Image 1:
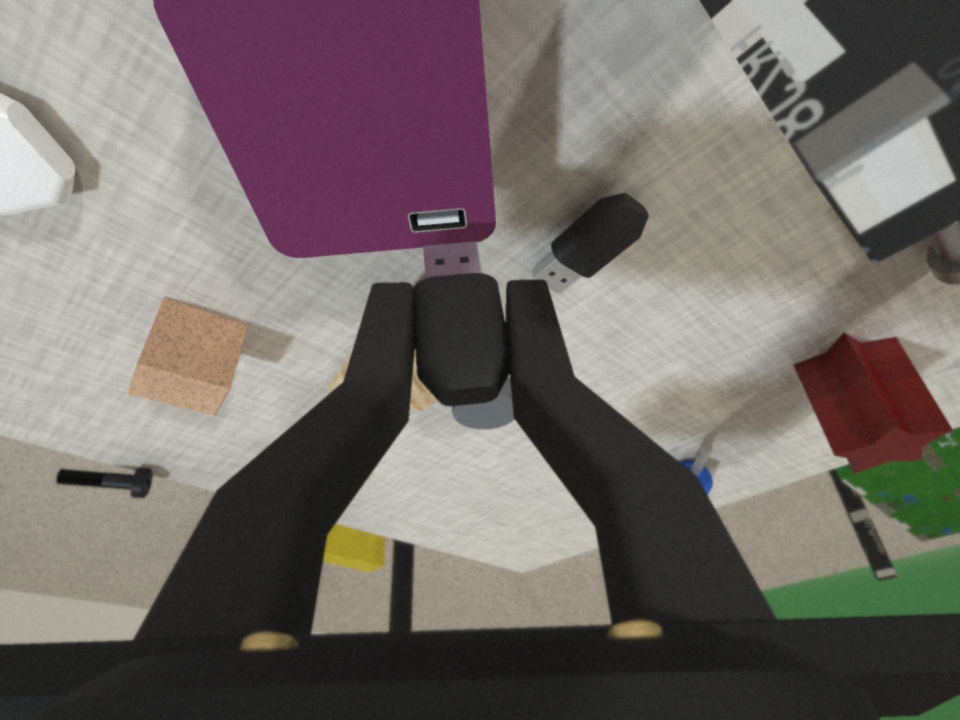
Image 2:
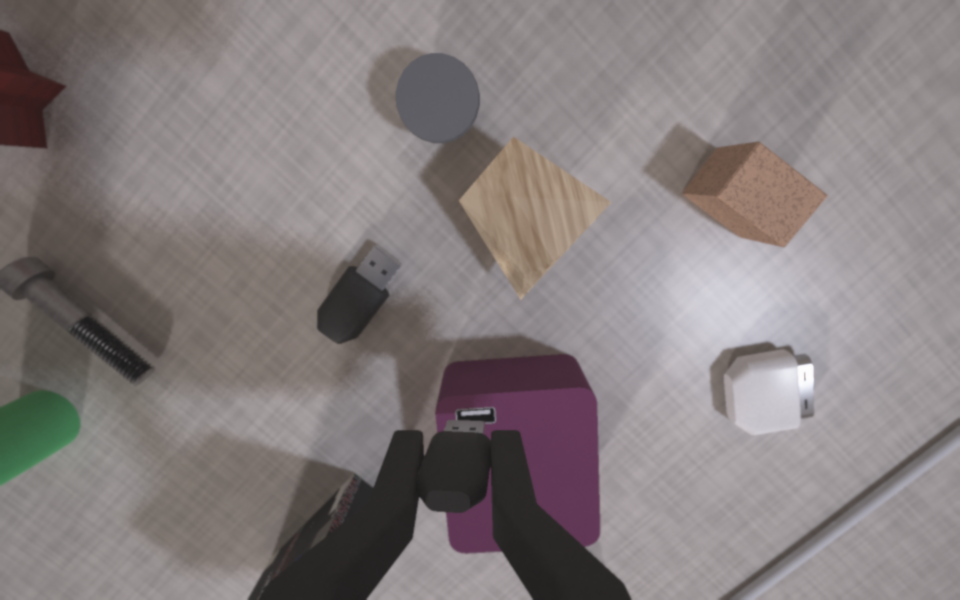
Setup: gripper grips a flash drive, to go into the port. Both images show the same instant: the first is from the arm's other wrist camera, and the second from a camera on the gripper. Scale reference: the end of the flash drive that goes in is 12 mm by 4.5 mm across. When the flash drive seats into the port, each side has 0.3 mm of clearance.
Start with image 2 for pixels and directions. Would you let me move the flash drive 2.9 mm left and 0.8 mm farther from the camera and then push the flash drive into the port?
No. That move goes the wrong way. Tilt the flash drive's rear end 5 deg right, pivoting on its tip. Roll it 5 deg counterclockwise, as seen from its rear end. Shift the flash drive 2.9 mm right and 0.8 mm farther from the camera. Then slide it straight in.
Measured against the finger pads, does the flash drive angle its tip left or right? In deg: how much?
Right, 5 deg
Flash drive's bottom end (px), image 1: (450, 250)
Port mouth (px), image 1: (437, 220)
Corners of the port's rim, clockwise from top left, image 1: (408, 214), (463, 209), (465, 226), (412, 231)
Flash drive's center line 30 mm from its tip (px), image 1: (463, 357)
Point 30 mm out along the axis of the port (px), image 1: (436, 317)
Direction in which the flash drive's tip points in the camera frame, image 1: [-0.12, -0.81, 0.58]
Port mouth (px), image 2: (475, 416)
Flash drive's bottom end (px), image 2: (466, 426)
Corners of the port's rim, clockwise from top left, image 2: (456, 410), (494, 407), (495, 422), (457, 424)
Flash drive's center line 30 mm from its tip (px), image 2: (452, 480)
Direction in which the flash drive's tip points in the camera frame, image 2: [0.09, -0.22, 0.97]
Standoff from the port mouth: 9.2 mm
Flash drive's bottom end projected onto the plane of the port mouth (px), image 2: (467, 413)
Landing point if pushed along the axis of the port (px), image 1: (450, 223)
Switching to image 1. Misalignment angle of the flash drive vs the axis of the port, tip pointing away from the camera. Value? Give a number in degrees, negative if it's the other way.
-1
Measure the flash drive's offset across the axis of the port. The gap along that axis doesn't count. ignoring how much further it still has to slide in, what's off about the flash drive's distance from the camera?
it's too far
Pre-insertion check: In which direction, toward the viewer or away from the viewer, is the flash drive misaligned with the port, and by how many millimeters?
Away from the viewer, 0.8 mm
